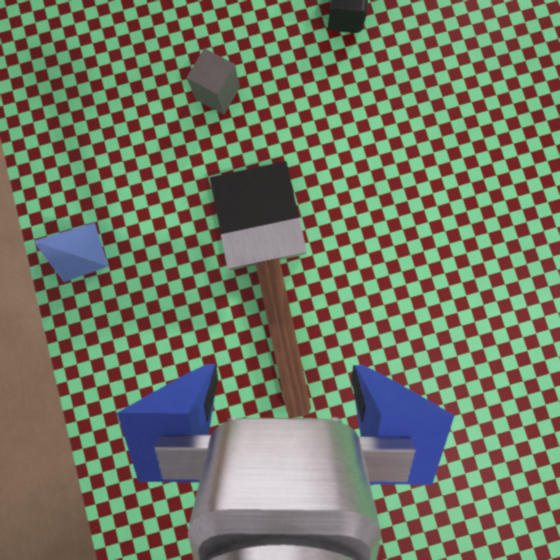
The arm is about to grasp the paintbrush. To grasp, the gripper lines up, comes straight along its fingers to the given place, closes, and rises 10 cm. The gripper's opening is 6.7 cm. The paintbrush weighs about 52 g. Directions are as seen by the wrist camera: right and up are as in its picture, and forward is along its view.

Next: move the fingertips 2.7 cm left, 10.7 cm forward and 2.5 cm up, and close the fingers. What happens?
A finger hits the paintbrush on the way in.

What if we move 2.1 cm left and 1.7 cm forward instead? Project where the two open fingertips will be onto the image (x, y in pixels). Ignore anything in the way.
[186, 363] and [307, 363]

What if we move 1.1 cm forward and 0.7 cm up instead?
[221, 352] and [347, 353]

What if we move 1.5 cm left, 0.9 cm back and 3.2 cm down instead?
[181, 445] and [323, 446]

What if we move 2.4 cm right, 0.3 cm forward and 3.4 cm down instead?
[265, 438] and [397, 439]

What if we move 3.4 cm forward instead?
[228, 356] and [339, 356]

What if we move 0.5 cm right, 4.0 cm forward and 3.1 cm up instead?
[238, 304] and [346, 304]

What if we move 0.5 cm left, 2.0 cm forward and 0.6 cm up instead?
[215, 351] and [334, 351]

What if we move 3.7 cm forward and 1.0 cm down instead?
[229, 370] and [338, 371]
